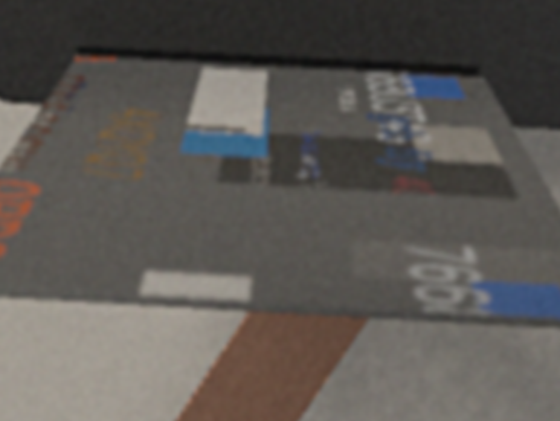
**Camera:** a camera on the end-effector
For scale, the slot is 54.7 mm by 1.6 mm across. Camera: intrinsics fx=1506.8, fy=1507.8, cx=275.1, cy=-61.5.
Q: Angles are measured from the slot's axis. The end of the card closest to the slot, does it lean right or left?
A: It leans right.
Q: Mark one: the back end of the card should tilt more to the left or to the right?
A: right
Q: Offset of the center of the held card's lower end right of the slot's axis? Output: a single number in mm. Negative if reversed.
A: 0.1
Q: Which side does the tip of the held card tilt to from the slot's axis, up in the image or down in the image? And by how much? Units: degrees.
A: down, 1°
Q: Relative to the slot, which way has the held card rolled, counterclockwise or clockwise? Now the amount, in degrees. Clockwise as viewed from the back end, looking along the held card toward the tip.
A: 0°
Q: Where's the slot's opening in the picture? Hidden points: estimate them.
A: (278,61)
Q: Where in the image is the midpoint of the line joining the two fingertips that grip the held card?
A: (274,236)
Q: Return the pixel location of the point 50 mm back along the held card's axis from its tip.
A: (276,175)
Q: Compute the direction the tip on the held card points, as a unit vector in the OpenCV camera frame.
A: [0.01, -0.12, 0.99]
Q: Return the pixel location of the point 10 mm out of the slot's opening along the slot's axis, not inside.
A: (280,79)
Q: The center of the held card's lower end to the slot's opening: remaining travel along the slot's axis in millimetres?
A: Unclear when looking along the axis: about 0 to 20 mm. A side view would help.
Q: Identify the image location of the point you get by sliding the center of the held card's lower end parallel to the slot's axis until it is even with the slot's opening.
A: (279,62)
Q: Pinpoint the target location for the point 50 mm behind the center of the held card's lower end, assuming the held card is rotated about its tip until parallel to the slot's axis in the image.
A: (289,187)
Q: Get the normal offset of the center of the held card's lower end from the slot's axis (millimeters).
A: 0.2 mm
